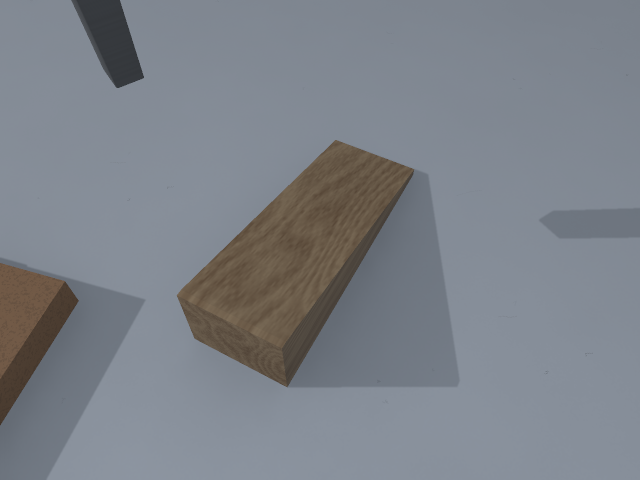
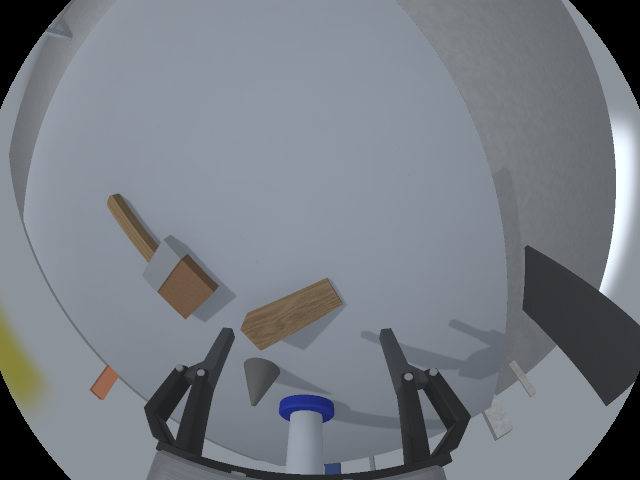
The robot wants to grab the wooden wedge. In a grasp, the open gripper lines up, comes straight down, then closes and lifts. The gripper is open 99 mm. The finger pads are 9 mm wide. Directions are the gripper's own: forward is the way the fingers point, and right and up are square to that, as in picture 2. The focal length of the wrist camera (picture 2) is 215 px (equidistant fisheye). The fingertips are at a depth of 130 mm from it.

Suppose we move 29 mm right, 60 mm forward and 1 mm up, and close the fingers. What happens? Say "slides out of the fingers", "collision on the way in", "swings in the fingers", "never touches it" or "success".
never touches it

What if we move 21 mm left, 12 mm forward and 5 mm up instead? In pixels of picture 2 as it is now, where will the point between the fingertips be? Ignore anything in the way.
[275, 319]

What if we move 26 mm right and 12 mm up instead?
[345, 323]

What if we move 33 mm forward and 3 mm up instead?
[307, 303]

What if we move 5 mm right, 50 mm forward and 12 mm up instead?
[313, 282]

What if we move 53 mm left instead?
[229, 332]

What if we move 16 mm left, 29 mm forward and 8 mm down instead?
[286, 317]

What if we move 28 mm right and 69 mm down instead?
[342, 388]
